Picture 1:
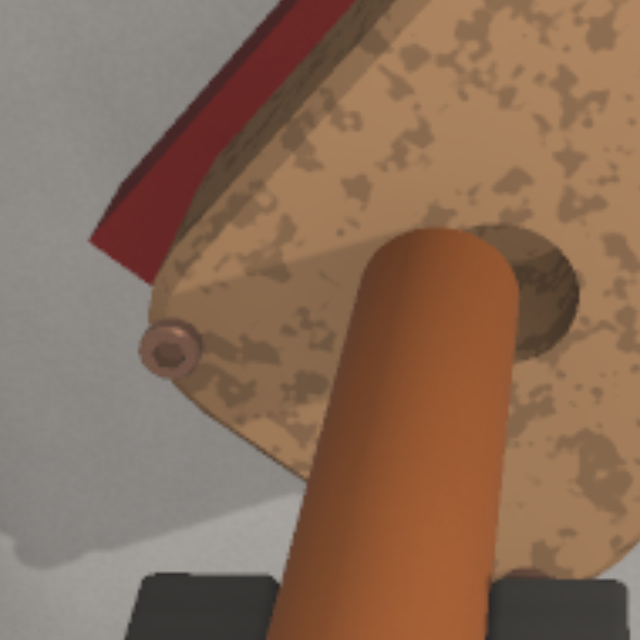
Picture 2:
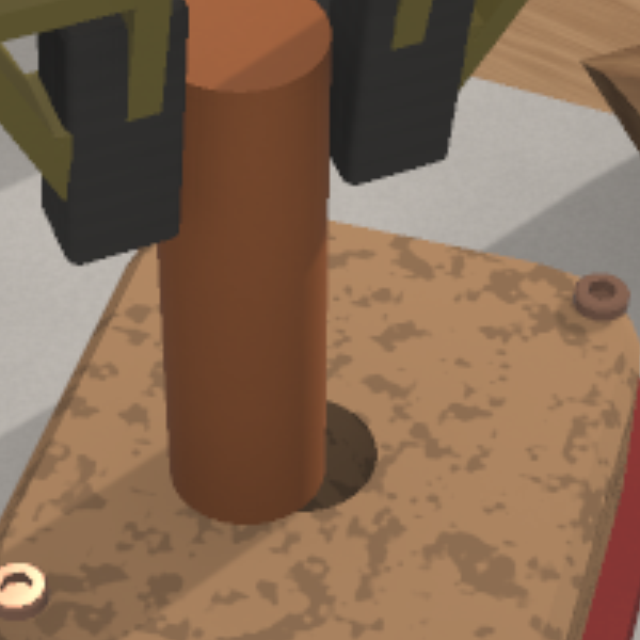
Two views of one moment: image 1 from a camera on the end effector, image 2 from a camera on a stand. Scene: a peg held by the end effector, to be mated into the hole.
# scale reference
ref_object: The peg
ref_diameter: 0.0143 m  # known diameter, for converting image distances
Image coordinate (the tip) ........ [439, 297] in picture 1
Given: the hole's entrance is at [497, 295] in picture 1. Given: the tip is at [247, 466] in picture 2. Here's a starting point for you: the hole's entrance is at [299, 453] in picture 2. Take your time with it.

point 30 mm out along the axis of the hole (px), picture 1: [470, 524]
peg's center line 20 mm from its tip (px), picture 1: [413, 440]
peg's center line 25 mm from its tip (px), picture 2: [243, 269]
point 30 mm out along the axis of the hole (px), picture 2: [299, 214]
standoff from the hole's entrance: 0.6 mm
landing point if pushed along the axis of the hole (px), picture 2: [247, 470]
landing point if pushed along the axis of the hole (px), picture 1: [439, 294]
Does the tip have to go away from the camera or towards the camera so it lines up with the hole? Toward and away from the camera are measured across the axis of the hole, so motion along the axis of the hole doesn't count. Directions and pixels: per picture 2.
away
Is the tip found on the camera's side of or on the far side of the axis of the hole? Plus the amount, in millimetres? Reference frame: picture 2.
2.0 mm to the camera's side
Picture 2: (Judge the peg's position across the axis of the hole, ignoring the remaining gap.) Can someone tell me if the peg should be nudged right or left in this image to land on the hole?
It should be nudged right.
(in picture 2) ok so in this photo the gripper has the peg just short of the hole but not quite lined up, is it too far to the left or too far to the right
too far to the left
